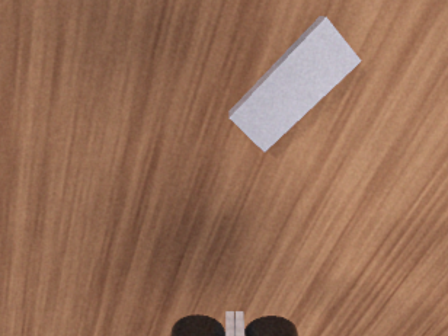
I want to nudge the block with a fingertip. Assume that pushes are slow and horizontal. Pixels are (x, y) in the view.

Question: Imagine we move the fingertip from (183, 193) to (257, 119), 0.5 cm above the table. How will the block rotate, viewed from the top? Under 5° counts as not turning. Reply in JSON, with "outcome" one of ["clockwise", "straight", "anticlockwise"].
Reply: {"outcome": "straight"}
